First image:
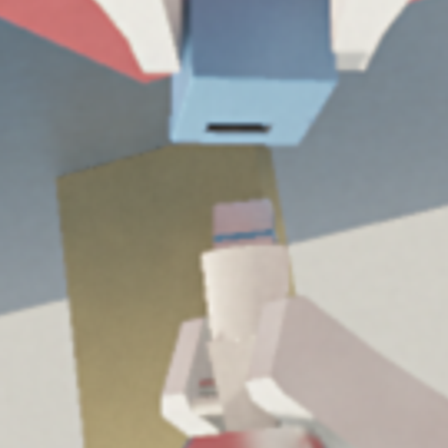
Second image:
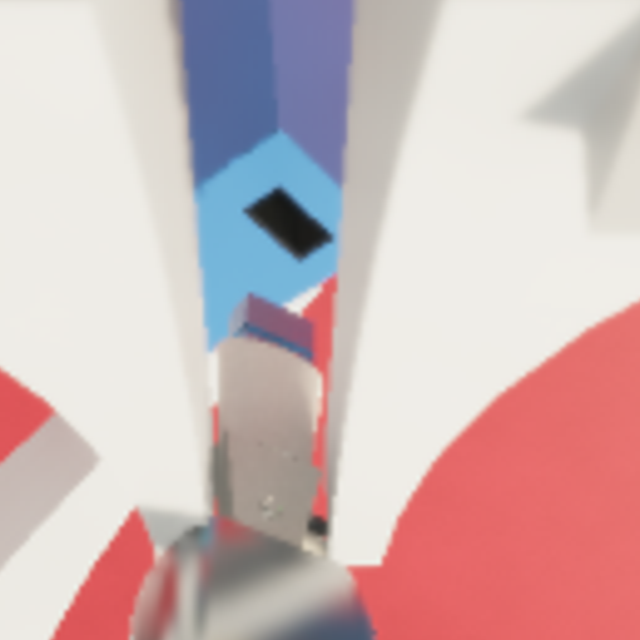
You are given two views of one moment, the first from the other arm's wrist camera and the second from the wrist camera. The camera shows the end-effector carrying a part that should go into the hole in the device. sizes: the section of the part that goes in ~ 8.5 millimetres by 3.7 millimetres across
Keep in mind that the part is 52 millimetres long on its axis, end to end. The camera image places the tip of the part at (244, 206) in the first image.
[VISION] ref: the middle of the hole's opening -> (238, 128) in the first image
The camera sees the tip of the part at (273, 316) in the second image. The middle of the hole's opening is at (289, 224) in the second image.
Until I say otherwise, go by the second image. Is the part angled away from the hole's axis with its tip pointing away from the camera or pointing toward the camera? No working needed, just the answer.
toward
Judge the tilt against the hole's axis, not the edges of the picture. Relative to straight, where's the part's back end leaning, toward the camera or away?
It's leaning away from the camera.
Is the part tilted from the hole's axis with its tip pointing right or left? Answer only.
right
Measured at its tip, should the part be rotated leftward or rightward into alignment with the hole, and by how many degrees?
Leftward, 5°
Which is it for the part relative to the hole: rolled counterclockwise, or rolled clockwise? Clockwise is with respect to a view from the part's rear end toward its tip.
counterclockwise
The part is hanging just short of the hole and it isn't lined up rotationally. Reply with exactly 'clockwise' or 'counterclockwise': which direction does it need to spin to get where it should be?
clockwise
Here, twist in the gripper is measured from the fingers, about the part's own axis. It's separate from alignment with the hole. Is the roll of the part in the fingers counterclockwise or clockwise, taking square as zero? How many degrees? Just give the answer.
clockwise, 32°
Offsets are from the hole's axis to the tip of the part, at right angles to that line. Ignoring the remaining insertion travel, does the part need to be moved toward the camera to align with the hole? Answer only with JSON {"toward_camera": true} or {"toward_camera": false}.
{"toward_camera": true}
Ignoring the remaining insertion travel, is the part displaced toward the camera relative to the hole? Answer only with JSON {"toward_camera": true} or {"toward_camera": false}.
{"toward_camera": false}
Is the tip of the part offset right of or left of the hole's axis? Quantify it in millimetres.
left, 2.4 mm
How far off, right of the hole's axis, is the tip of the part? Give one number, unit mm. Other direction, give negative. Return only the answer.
-2.4
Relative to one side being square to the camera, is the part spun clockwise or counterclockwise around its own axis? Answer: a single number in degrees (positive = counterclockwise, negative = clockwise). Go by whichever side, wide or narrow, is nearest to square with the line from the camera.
-29
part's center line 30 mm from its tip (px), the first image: (253, 417)
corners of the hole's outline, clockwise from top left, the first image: (210, 123), (270, 124), (265, 133), (206, 132)
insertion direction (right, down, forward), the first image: [-0.02, -0.91, 0.41]
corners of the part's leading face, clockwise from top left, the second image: (249, 291), (313, 320), (296, 339), (232, 311)
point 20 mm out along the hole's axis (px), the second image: (298, 350)
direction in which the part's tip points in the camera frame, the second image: [0.05, -0.78, 0.63]
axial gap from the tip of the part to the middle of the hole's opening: 13.0 mm
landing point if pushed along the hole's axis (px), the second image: (268, 236)
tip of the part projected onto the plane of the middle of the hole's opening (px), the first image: (242, 122)
